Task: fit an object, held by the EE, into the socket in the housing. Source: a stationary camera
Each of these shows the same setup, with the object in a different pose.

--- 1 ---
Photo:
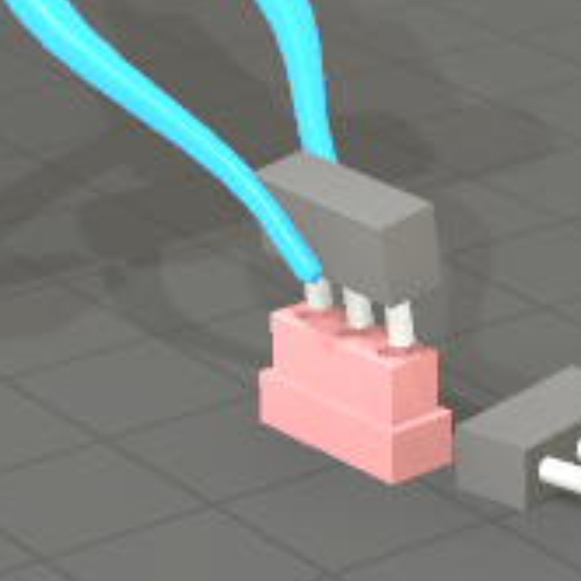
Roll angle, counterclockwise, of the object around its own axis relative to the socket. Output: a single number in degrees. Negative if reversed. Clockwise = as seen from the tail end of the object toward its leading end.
0

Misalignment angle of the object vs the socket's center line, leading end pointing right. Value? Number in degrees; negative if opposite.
6

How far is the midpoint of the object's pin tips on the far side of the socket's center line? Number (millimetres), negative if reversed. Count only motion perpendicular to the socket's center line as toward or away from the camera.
-1.9

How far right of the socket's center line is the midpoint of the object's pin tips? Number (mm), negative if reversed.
1.5
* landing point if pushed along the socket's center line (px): (361, 334)

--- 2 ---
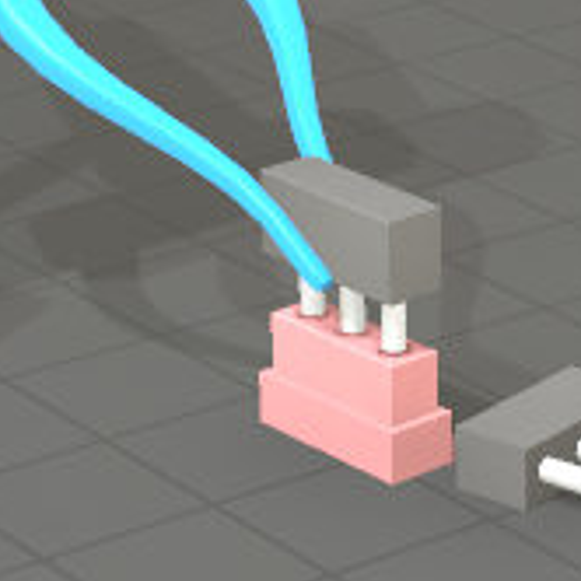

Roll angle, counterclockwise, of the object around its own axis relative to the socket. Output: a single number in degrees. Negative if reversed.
0

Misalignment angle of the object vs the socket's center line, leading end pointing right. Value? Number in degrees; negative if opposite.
0

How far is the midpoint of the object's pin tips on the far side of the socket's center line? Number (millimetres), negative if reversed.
0.0

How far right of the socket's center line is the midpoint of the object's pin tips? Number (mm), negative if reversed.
0.0
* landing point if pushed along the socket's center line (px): (353, 330)

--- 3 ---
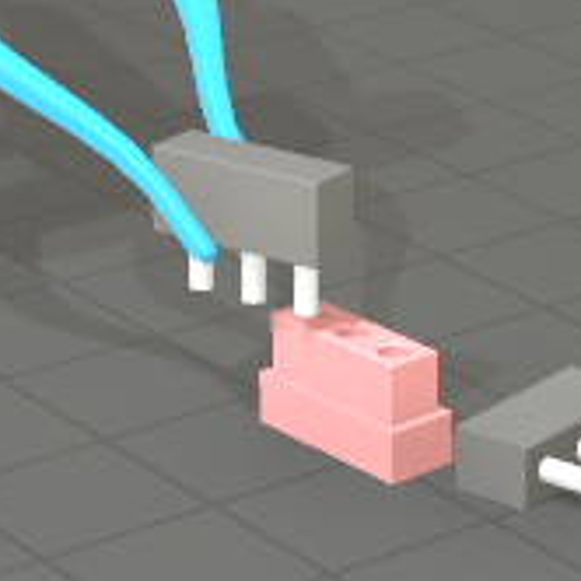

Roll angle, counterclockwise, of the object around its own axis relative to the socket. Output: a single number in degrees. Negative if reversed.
17

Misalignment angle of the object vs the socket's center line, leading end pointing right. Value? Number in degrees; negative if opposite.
-2

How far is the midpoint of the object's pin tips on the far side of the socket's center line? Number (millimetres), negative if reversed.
7.0

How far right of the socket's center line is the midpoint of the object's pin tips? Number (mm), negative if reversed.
-19.0
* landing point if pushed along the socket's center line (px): (254, 318)

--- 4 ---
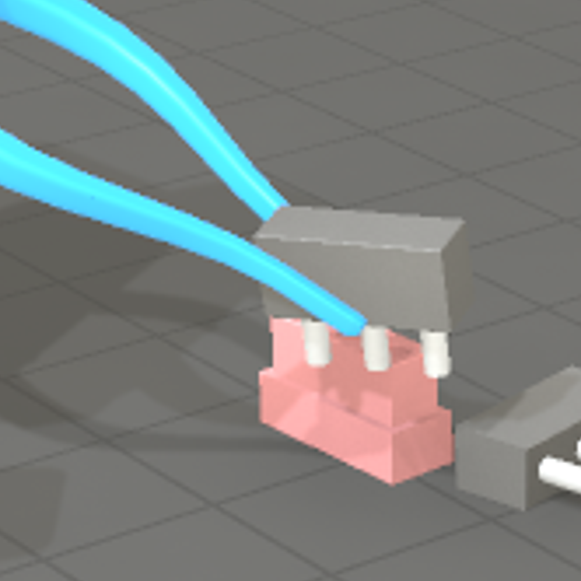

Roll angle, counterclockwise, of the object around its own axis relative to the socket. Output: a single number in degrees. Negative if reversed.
27

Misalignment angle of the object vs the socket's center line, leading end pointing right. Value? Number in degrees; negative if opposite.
6

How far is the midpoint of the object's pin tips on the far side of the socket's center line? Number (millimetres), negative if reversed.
-19.9

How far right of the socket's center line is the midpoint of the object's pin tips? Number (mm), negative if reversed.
4.7
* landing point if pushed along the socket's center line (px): (378, 371)

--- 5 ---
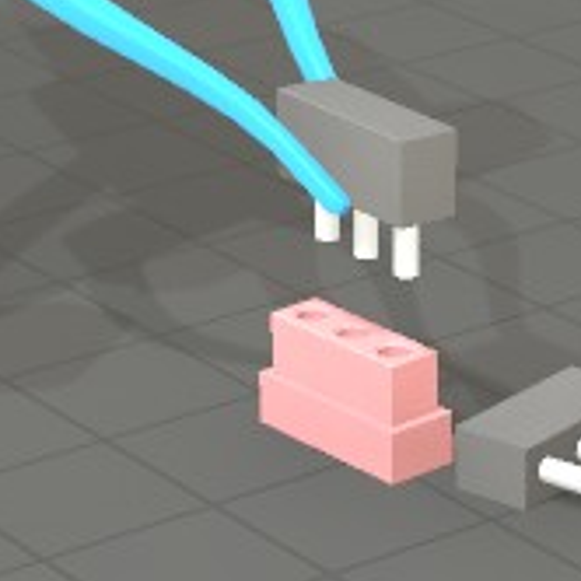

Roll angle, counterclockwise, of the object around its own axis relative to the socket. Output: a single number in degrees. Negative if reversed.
-3

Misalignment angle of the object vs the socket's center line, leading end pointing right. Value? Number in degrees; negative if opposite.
-1

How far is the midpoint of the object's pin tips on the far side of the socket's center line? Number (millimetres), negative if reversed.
-6.5

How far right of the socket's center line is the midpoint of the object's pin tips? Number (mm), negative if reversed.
2.8
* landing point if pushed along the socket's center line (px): (368, 343)
